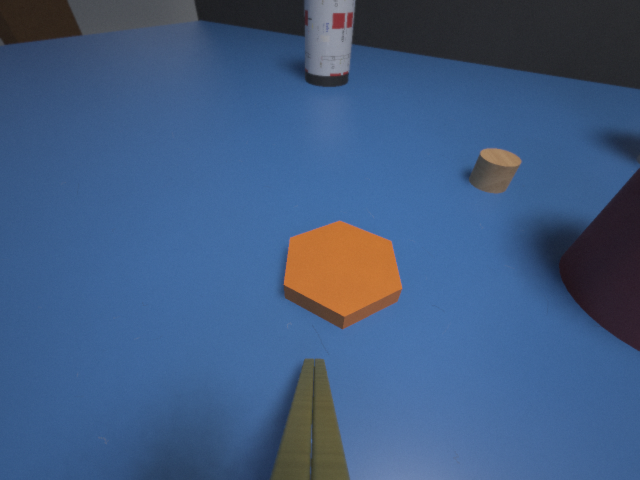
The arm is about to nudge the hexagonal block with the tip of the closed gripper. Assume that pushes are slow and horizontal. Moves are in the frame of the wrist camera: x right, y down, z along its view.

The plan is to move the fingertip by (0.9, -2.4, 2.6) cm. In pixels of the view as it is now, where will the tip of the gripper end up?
(331, 298)

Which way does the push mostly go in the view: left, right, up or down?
up

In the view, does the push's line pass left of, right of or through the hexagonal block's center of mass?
Through it

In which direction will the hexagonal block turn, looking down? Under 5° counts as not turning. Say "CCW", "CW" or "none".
none
